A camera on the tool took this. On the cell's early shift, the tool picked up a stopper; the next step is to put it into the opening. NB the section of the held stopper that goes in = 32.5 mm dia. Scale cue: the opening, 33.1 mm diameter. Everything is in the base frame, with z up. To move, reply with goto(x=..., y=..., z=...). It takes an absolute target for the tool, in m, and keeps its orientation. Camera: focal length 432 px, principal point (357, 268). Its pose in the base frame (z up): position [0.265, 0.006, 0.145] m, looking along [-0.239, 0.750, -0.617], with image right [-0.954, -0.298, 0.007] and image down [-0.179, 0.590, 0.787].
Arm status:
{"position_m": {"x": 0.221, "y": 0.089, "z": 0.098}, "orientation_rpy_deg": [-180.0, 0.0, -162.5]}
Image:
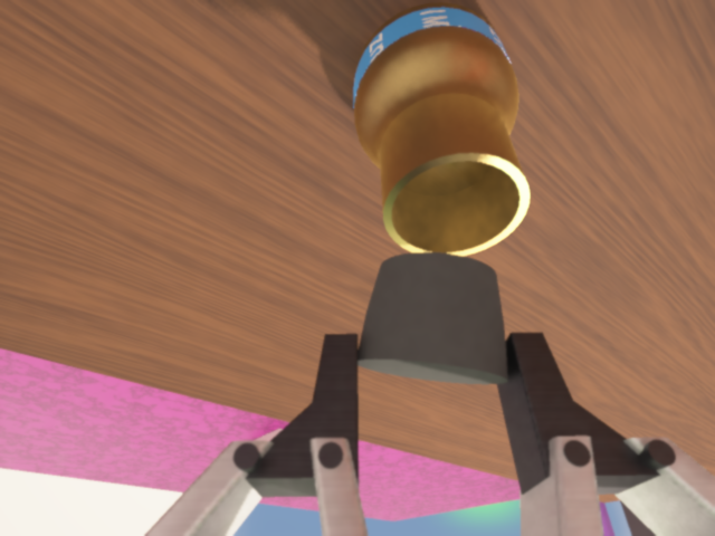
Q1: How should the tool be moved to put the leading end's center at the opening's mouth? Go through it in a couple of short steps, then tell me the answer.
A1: Now at {"x": 0.221, "y": 0.089, "z": 0.098}
Move by {"x": -0.004, "y": -0.007, "z": -0.016}
x: 0.221 - 0.004 = 0.217
y: 0.089 - 0.007 = 0.082
z: 0.098 - 0.016 = 0.082
So: goto(x=0.217, y=0.082, z=0.082)
